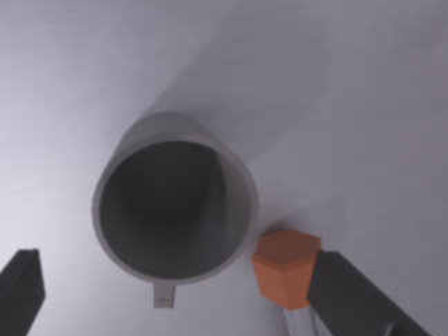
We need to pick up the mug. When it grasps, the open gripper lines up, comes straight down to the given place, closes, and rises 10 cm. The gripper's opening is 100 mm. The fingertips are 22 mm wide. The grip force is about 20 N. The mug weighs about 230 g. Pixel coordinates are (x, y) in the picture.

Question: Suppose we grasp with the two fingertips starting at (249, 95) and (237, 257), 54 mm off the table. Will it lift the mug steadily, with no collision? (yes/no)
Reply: no
